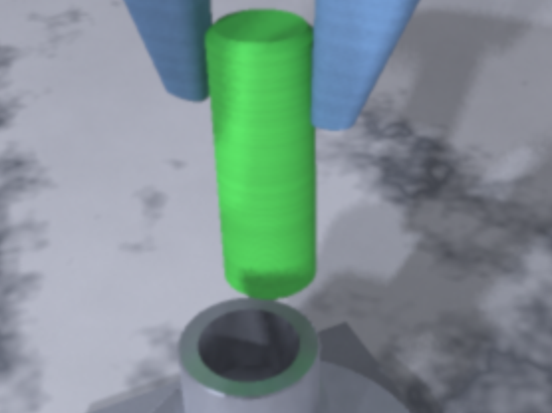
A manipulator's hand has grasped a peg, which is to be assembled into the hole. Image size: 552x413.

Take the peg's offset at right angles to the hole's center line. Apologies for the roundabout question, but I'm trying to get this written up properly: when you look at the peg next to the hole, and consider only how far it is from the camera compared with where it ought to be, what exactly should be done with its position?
Move it closer to the camera
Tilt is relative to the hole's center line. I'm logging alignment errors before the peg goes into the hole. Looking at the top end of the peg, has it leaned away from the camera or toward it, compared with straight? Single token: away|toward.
away
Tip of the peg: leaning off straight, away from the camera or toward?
Toward
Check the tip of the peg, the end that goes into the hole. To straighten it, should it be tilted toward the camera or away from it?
Away from it
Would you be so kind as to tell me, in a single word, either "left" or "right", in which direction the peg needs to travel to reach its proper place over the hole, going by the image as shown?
left
